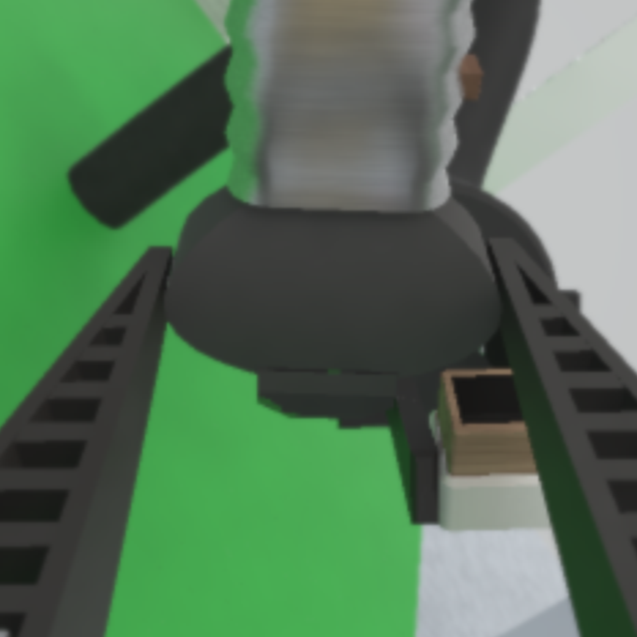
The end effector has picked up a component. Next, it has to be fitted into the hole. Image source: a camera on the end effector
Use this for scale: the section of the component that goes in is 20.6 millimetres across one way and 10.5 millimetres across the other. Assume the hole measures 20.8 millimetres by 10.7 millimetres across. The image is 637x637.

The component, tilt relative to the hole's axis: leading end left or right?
Left
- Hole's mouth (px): (519, 397)
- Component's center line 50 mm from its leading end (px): (342, 128)
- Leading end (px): (323, 405)
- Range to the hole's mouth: 13.9 cm
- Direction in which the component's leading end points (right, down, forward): [-0.04, 0.84, 0.54]
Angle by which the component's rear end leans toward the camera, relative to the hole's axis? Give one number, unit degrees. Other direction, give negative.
-1
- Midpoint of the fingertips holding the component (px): (329, 256)
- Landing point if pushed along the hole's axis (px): (323, 415)
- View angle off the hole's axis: 45°
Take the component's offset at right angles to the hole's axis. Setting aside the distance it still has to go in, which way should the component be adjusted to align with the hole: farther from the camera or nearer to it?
Farther
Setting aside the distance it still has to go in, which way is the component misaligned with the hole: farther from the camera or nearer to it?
Nearer
